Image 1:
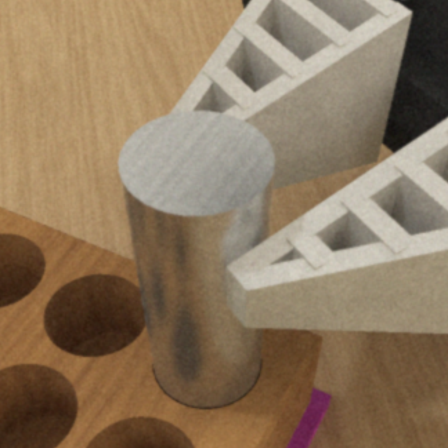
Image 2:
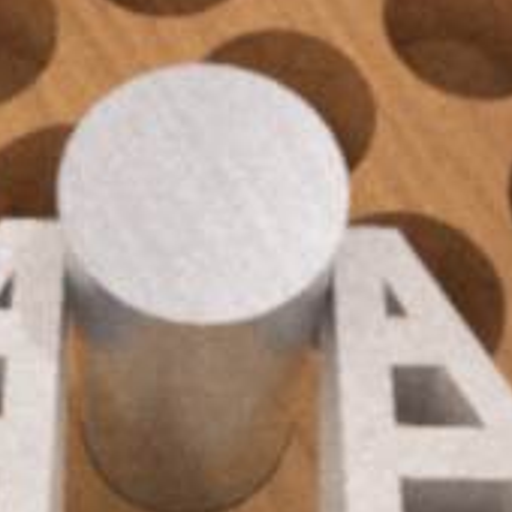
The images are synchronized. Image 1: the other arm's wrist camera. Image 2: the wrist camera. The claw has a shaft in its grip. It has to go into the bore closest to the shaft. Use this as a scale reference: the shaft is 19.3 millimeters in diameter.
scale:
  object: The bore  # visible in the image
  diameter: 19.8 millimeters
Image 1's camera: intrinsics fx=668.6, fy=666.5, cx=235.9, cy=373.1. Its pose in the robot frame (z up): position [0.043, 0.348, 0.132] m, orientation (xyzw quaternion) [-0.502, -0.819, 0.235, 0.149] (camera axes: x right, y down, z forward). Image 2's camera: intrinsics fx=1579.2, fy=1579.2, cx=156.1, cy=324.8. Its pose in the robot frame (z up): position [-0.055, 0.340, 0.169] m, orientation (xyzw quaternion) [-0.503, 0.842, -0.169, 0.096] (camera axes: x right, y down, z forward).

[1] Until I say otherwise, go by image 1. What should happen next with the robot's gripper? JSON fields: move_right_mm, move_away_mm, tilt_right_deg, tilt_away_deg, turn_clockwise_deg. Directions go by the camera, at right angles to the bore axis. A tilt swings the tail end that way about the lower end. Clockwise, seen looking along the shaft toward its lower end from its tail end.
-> {"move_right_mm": 0.0, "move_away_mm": 0.0, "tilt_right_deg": 0, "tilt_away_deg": 0, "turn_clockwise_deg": 0}
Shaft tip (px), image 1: [207, 361]
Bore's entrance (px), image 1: [207, 361]
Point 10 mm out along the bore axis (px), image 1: [205, 329]
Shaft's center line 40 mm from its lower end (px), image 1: [198, 193]
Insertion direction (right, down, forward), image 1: [-0.01, 0.53, 0.85]
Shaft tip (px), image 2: [185, 413]
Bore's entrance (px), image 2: [185, 414]
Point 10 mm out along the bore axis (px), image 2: [188, 376]
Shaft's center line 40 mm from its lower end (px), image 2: [200, 225]
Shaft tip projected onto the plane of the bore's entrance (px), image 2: [185, 414]
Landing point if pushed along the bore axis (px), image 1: [207, 361]
